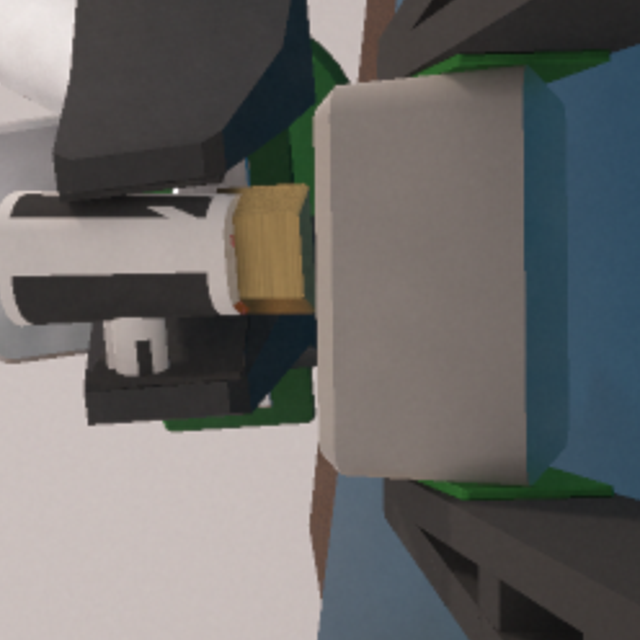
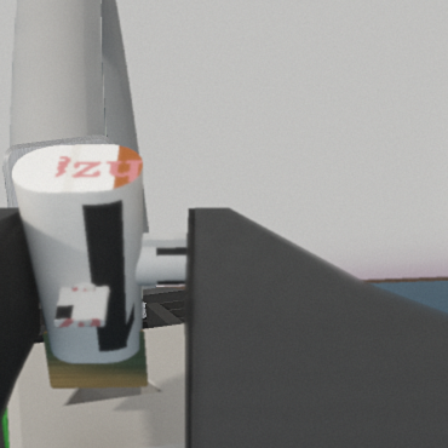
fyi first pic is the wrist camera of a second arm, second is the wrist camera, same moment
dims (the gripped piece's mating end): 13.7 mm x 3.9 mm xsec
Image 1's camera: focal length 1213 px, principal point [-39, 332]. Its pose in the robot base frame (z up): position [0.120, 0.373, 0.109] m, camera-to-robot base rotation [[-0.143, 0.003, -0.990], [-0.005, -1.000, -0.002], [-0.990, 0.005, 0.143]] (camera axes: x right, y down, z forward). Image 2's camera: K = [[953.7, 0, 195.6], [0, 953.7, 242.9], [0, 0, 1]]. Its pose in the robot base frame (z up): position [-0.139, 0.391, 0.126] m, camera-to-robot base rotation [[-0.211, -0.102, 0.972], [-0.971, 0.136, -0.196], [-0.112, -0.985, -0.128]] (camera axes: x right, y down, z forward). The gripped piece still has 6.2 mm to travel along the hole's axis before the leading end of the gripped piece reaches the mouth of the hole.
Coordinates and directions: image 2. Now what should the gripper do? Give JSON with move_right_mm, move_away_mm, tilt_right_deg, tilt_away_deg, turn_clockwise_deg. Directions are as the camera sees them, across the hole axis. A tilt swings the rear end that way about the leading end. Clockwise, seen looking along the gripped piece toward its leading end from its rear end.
{"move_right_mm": 1.6, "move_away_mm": 5.4, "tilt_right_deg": 1, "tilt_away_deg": 3, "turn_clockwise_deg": -12}
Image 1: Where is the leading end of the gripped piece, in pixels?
[307, 252]
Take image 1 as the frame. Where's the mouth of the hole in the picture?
[357, 270]
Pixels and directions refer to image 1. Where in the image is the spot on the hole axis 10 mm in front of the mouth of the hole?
[254, 273]
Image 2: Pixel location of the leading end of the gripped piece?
[100, 379]
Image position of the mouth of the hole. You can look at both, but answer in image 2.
[112, 388]
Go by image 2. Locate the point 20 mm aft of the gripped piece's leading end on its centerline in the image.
[88, 262]
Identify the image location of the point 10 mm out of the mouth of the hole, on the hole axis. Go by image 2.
[108, 334]
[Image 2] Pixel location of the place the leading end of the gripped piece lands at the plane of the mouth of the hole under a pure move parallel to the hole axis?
[103, 413]
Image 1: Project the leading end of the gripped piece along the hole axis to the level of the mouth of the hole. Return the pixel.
[370, 250]
